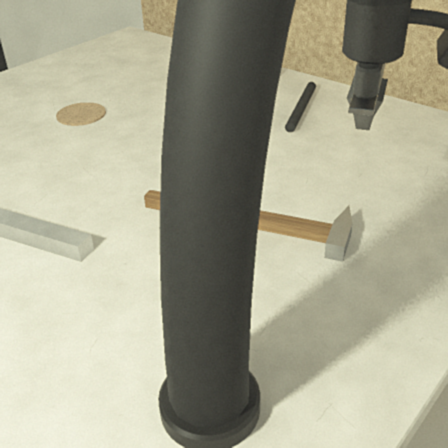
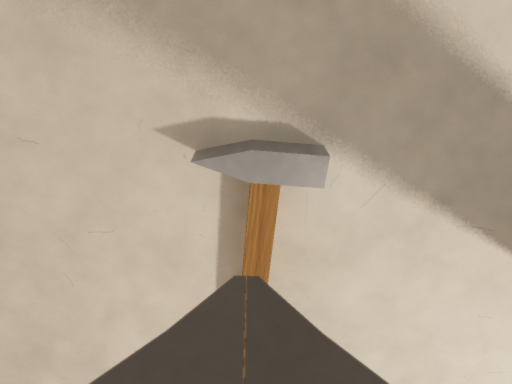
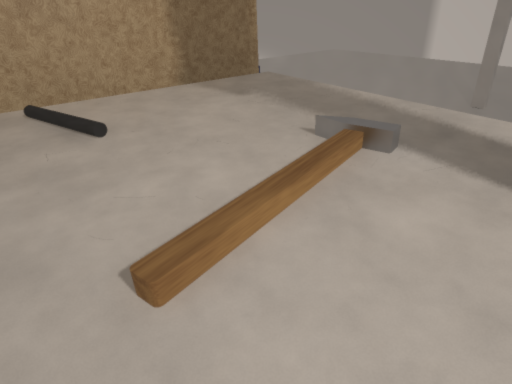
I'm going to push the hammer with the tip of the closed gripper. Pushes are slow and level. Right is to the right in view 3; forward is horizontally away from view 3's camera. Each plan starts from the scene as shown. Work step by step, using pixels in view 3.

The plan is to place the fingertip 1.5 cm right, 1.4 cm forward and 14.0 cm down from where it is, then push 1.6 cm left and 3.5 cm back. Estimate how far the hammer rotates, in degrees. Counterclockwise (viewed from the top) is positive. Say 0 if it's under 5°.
Center of mass: (351, 139)
Path: (360, 126) to (354, 138)
The line of the push goes through the center of mass.
That leaves almost no lever to turn it.
Answer: 0

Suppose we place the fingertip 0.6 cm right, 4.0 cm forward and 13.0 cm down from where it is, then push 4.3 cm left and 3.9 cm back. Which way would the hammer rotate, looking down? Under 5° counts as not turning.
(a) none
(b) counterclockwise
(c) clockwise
Center of mass: (351, 139)
Path: (348, 111) to (316, 123)
Looking along the push, its line passes 4.5 cm right of the center of mass.
Pushing on the right turns it counterclockwise.
Answer: b

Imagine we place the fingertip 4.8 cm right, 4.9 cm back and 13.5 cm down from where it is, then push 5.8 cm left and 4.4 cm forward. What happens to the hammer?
Center of mass: (351, 139)
Path: (415, 141) to (342, 128)
Looking along the push, its line passes 2.1 cm right of the center of mass.
Pushing on the right turns it counterclockwise.
Answer: It slides, and turns counterclockwise by about 25° (seen from above).

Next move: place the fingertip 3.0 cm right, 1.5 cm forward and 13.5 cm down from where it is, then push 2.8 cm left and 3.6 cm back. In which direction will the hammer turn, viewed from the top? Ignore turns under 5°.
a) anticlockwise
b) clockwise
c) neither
Center of mass: (351, 139)
Path: (374, 121) to (357, 133)
The line of the push goes through the center of mass.
That leaves almost no lever to turn it.
Answer: c

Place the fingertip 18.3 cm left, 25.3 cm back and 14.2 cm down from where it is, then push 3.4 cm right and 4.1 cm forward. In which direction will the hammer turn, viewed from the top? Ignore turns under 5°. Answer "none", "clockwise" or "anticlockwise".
Center of mass: (351, 139)
Path: (56, 348) to (160, 277)
Looking along the push, its line passes 0.4 cm right of the center of mass.
That leaves almost no lever to turn it.
Answer: none
